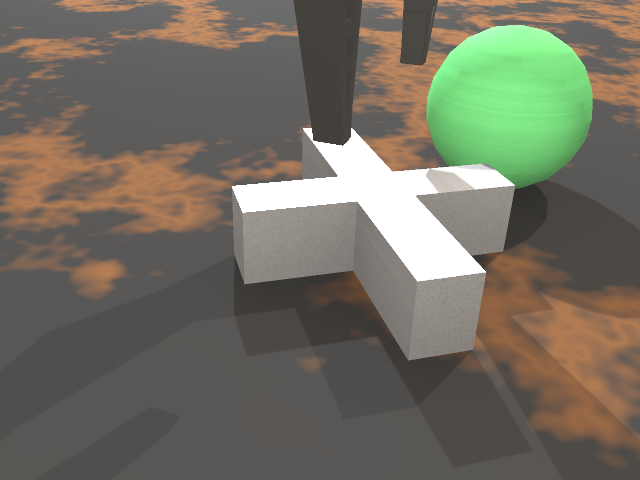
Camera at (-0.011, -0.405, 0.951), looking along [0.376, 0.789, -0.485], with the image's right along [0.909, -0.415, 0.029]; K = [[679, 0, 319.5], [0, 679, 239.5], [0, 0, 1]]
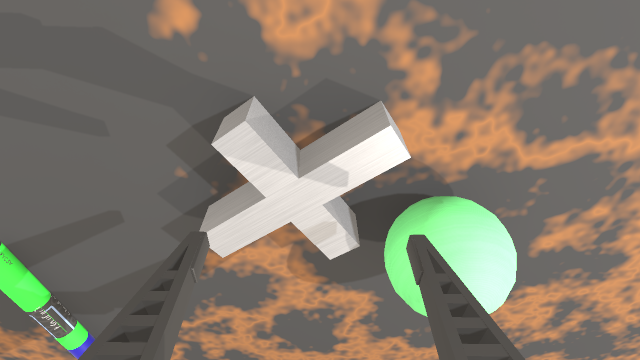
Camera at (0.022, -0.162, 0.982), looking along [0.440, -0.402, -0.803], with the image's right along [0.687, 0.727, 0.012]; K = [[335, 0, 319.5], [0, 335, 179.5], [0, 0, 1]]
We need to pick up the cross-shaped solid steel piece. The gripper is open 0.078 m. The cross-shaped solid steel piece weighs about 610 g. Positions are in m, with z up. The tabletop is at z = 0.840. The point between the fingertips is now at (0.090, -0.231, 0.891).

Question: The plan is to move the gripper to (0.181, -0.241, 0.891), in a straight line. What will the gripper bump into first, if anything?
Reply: The ball

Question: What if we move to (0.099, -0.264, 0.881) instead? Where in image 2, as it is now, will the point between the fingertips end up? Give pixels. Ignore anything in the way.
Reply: (272, 267)

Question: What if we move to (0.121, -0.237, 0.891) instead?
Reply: (348, 282)
